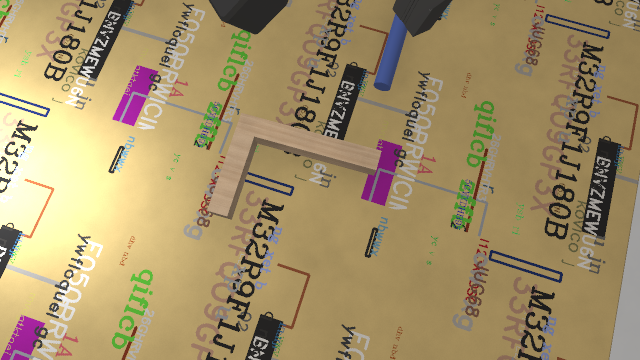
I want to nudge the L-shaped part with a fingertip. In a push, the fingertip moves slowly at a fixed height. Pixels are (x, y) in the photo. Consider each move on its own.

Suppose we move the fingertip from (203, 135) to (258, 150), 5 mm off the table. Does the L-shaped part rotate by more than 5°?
No.

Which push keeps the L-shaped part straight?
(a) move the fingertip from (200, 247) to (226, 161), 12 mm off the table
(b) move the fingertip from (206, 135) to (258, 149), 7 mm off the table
(b)

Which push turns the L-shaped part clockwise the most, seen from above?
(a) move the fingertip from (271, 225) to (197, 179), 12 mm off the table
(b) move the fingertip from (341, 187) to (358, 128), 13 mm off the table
(a)
